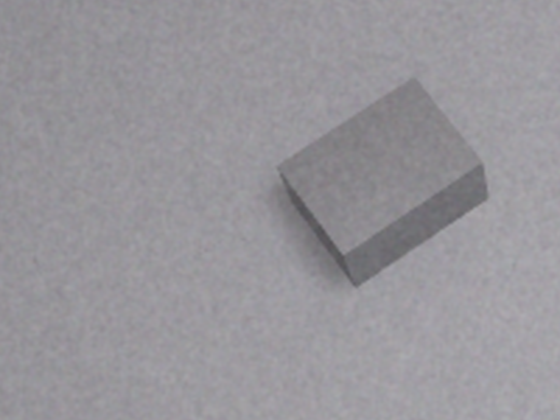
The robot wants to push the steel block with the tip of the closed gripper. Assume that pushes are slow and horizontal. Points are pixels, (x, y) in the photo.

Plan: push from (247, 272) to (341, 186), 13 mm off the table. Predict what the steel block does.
It slides, and turns clockwise by about 10° (seen from above).
